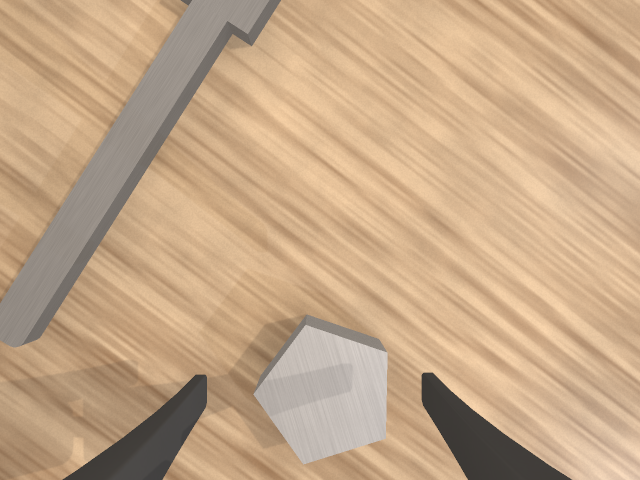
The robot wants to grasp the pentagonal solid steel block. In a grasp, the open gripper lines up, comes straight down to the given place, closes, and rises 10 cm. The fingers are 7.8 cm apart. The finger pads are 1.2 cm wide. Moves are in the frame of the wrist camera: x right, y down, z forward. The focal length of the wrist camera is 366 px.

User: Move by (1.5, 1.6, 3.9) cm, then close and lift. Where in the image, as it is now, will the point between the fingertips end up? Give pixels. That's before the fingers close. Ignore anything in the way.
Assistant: (347, 389)

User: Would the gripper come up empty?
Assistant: Yes.
